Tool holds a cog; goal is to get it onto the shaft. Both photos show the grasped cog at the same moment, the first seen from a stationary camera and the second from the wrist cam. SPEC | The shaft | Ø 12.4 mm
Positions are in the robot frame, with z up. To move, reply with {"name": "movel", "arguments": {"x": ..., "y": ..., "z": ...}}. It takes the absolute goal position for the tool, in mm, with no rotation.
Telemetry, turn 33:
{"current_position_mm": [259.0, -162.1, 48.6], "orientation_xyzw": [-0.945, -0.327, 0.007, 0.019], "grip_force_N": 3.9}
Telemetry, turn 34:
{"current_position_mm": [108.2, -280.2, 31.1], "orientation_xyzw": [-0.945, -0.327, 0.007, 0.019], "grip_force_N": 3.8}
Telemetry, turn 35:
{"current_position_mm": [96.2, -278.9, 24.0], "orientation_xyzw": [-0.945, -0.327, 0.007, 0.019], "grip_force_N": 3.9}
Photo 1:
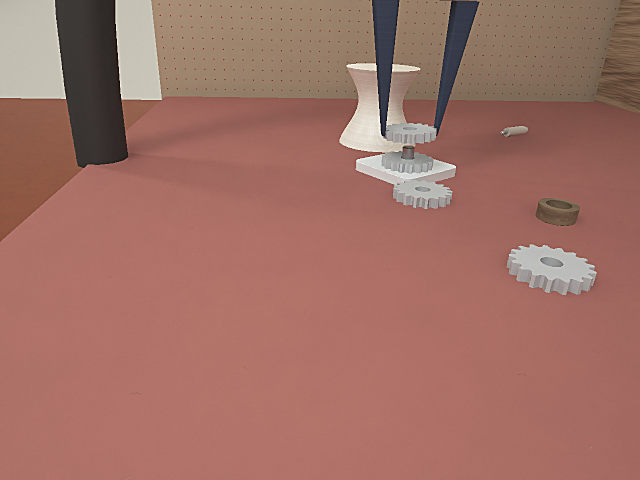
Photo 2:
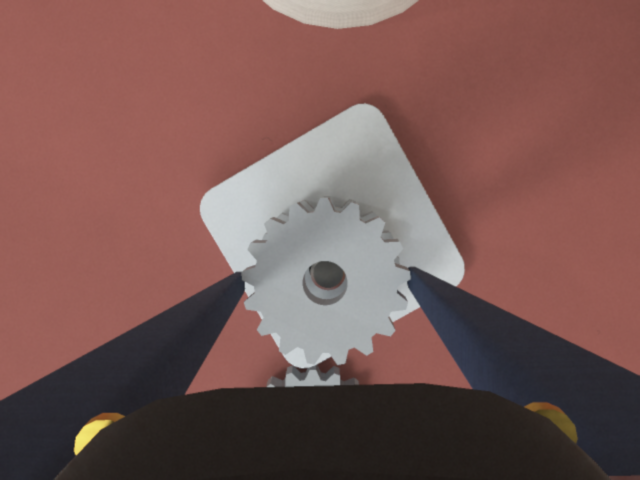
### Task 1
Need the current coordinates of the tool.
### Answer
[96.2, -278.9, 24.0]
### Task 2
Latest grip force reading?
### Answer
3.9 N
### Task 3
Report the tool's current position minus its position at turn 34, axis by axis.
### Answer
[-12.0, 1.3, -7.1]
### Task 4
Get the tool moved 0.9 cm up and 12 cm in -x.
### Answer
{"name": "movel", "arguments": {"x": -23.8, "y": -278.9, "z": 33.0}}
